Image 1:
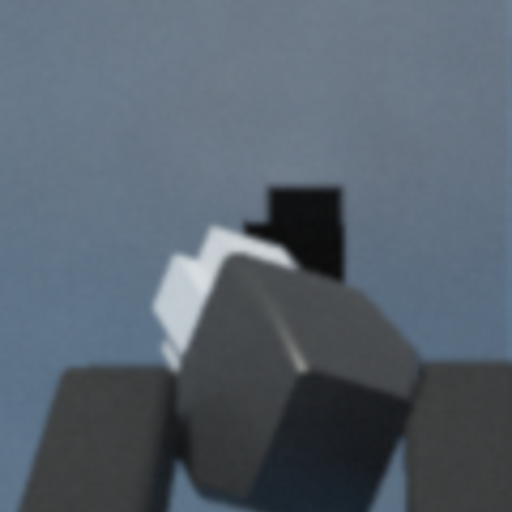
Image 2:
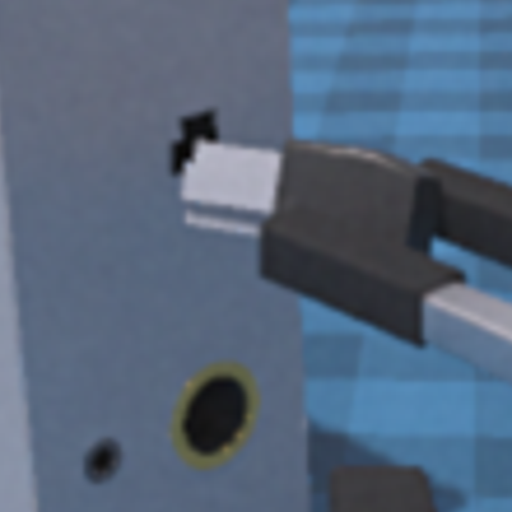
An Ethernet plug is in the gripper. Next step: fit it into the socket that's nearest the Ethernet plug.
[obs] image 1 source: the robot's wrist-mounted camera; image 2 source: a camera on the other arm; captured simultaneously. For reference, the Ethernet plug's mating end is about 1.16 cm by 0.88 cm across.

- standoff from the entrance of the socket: 8.8 mm
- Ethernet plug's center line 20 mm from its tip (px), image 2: (326, 203)
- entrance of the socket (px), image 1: (306, 249)
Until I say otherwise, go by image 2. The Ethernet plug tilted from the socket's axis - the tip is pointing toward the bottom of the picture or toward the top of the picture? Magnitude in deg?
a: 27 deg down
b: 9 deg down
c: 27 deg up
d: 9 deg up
b
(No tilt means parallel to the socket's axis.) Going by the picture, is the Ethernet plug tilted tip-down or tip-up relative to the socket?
tip-down
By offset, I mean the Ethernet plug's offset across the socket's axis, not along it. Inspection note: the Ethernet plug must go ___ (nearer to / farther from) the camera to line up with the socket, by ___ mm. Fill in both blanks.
Farther from, 5.1 mm
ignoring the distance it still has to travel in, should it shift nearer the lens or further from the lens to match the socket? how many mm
further from the lens, 5.1 mm
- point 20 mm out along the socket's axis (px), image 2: (288, 180)
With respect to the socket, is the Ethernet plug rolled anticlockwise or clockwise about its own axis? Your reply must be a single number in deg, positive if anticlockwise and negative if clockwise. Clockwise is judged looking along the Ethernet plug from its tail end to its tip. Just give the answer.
-24
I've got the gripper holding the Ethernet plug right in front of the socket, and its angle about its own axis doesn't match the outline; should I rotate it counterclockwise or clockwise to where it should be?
Rotate it 24° counterclockwise.
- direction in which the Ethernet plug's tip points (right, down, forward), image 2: [-0.85, -0.12, 0.51]
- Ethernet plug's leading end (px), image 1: (221, 298)
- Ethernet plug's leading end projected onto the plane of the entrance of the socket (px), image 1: (233, 265)
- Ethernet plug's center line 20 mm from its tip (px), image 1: (279, 380)
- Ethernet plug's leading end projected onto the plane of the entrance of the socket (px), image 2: (165, 171)
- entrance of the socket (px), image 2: (200, 151)
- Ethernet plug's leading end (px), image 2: (202, 184)
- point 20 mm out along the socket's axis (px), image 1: (283, 326)
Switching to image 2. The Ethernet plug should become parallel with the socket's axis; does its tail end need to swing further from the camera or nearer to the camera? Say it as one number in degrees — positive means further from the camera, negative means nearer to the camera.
-18
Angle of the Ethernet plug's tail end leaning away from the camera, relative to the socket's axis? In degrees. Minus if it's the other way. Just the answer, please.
18
